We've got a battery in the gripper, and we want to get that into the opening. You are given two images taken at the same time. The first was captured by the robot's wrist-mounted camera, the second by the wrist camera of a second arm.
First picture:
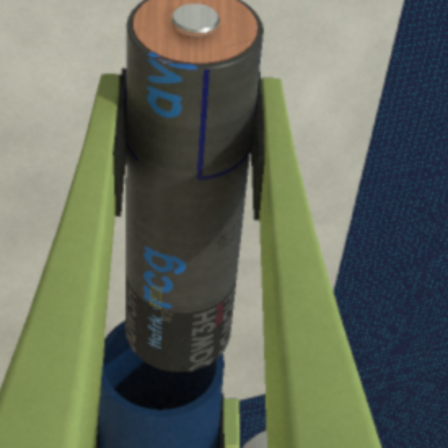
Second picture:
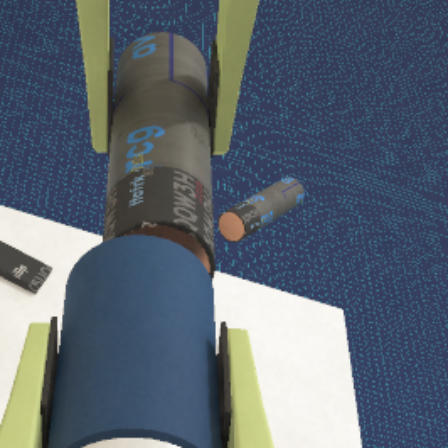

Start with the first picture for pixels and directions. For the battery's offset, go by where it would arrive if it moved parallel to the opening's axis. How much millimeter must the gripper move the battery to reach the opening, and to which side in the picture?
3 mm to the left
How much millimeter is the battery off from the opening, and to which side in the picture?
3 mm to the right
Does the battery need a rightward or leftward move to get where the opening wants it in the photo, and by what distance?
Leftward, 3 mm
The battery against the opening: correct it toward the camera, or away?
toward the camera
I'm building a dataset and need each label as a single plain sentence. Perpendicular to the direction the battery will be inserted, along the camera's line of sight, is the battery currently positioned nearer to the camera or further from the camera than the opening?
It is positioned further from the camera.
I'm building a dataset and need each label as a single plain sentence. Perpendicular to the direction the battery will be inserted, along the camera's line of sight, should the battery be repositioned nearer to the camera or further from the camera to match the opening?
It should be repositioned nearer to the camera.
